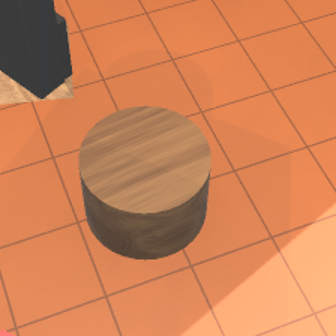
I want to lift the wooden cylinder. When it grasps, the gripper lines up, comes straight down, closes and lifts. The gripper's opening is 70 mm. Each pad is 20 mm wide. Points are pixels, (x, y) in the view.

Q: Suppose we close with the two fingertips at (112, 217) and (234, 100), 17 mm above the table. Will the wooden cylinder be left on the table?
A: Yes
